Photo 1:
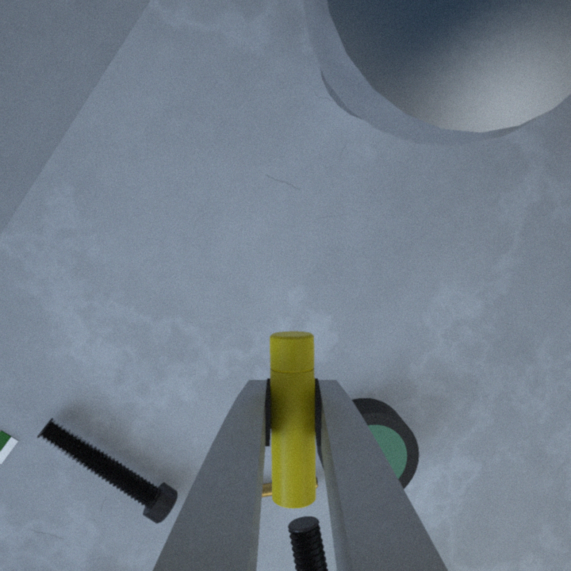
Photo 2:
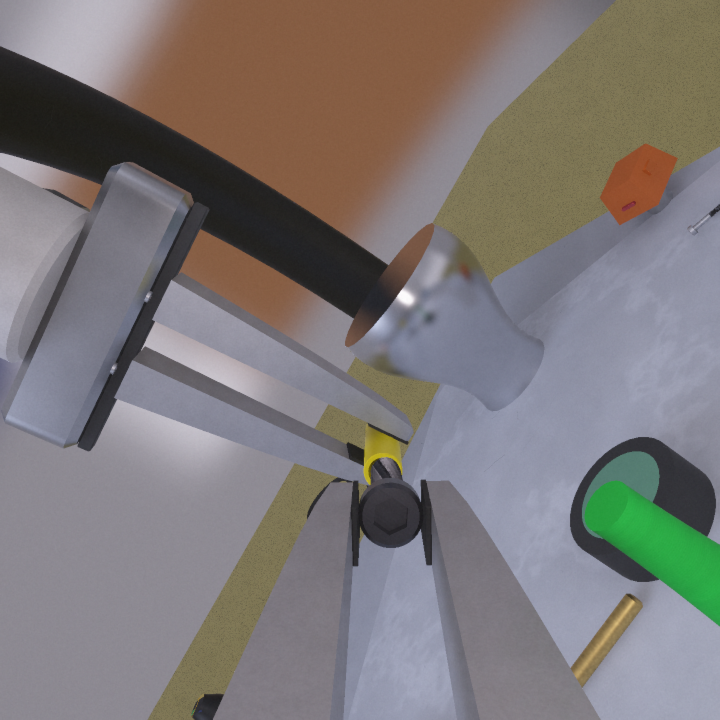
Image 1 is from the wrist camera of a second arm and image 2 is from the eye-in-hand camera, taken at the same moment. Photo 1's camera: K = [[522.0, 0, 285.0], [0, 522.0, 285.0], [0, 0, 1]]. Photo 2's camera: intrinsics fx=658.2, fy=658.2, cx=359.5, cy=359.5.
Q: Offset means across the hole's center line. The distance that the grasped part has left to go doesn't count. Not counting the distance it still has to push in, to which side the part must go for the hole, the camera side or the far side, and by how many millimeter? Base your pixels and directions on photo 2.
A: To the far side, 3 mm.
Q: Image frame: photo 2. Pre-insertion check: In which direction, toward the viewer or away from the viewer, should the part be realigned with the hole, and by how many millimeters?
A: Away from the viewer, 3 mm
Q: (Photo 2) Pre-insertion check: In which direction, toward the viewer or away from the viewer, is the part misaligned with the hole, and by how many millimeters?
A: Toward the viewer, 3 mm
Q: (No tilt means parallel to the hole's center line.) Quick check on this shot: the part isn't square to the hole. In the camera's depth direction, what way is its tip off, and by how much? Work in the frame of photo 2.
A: Away from the camera, 11.0°
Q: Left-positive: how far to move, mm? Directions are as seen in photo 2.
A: 1 mm
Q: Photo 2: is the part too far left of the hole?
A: no
